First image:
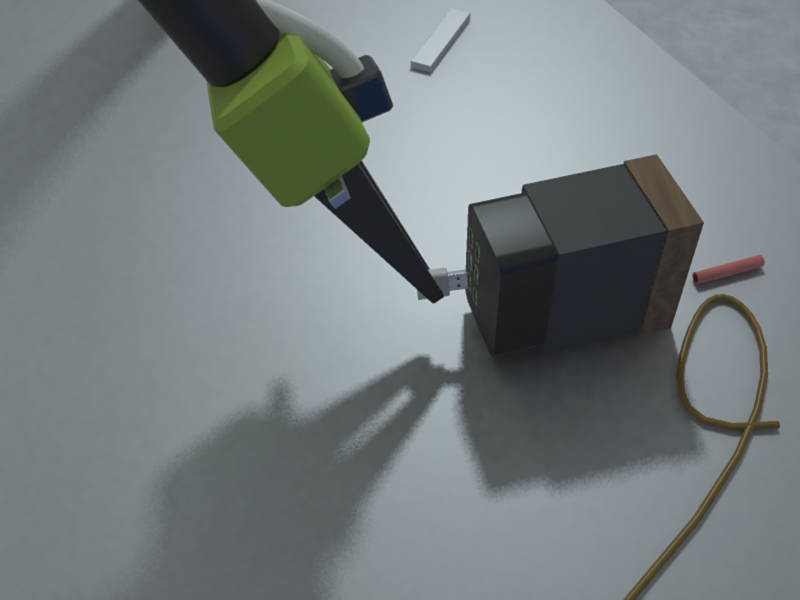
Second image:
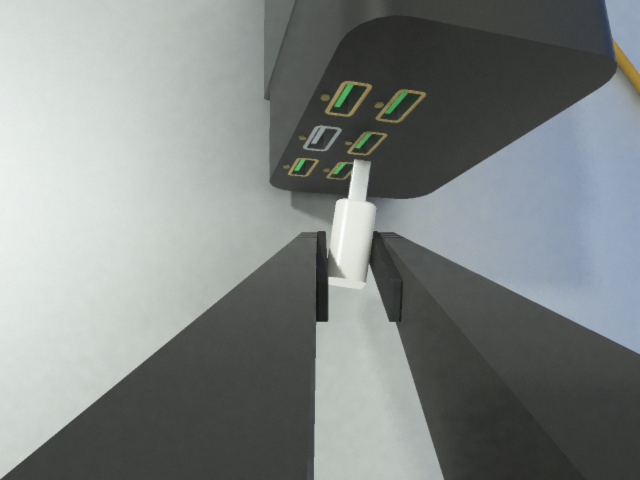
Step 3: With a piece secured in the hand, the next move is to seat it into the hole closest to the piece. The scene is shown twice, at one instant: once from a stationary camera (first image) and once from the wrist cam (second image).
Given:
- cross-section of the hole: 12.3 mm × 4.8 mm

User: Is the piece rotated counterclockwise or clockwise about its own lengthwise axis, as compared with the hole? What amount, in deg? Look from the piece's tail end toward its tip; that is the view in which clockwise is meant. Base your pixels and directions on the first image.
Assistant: 16° counterclockwise
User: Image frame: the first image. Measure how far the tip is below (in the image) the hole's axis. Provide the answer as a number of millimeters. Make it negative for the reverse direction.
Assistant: +1
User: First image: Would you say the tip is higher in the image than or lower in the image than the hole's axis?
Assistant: lower
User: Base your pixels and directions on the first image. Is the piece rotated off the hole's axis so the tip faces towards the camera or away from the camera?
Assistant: towards
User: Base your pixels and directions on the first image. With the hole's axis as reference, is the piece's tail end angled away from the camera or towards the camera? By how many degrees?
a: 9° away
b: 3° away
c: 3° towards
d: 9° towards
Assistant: a
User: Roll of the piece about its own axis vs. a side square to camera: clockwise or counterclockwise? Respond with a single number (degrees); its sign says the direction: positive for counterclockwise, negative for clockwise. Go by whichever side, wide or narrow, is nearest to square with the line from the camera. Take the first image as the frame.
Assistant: -33
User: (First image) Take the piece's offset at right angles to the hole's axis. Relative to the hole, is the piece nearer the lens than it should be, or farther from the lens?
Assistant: Farther
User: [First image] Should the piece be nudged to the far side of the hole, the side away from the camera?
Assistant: No
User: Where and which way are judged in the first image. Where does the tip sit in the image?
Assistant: (467, 278)
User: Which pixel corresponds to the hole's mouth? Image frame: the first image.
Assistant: (476, 274)
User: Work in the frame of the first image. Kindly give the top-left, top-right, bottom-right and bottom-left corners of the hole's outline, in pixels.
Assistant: (475, 265), (478, 270), (477, 283), (474, 278)
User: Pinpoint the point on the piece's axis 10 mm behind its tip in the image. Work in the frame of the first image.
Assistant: (451, 281)
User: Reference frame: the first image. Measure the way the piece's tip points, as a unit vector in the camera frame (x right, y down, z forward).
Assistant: [0.99, -0.14, 0.01]
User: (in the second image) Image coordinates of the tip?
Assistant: (360, 167)
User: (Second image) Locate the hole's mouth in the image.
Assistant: (366, 143)
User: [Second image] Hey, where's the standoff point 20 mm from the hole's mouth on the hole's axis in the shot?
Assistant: (369, 214)
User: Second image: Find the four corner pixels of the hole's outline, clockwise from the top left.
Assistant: (366, 133), (383, 135), (366, 153), (350, 152)
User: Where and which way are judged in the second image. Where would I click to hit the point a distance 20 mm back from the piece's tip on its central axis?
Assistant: (350, 237)
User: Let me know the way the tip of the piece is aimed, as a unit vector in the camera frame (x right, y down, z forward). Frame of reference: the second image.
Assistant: [0.15, -0.97, 0.21]
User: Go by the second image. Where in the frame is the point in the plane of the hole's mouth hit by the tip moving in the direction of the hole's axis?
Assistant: (359, 148)
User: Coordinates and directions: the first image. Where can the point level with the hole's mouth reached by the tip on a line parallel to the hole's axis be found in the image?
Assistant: (475, 277)
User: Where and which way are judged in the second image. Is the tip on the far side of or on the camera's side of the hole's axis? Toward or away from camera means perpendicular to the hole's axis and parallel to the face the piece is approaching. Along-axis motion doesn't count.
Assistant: far side
